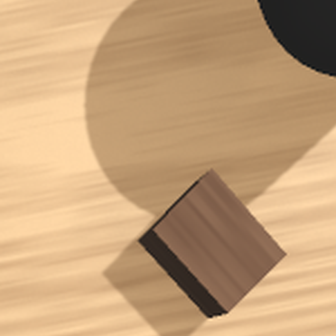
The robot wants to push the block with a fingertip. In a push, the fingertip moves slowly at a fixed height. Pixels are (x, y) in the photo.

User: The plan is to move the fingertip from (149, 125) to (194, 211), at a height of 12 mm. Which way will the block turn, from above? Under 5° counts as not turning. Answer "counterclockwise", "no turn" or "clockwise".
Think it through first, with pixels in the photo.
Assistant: In the photo, it goes mostly down.
The center of mass is at (210, 247).
The push's line passes through the center of mass.
Pushing down, through the center of mass, slides it with almost no turn.
Answer: no turn
